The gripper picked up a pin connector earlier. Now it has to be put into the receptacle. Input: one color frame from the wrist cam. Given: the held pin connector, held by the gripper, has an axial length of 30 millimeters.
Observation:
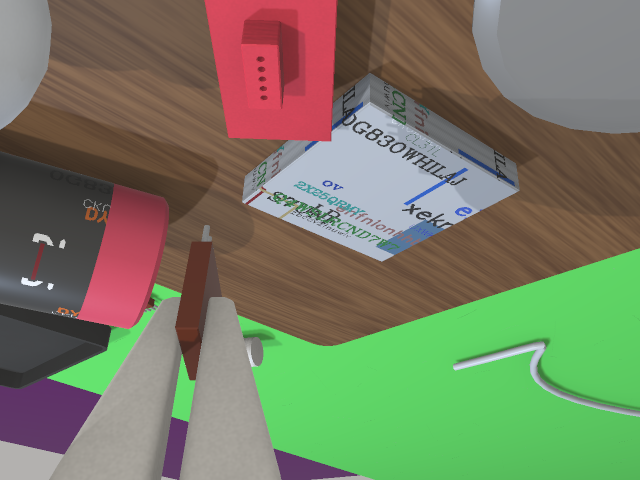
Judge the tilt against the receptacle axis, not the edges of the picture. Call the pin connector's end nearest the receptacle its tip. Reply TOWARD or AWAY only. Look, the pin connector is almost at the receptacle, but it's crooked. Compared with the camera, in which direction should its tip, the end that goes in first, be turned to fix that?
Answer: TOWARD
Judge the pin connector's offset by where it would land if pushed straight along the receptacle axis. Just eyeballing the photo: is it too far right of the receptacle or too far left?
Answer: It's too far left.
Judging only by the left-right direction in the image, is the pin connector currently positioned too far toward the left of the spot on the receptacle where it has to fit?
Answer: Yes
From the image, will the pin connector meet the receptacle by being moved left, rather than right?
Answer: No
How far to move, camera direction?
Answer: 9.4 mm toward the camera.
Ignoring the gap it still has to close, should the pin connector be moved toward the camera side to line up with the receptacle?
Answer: Yes
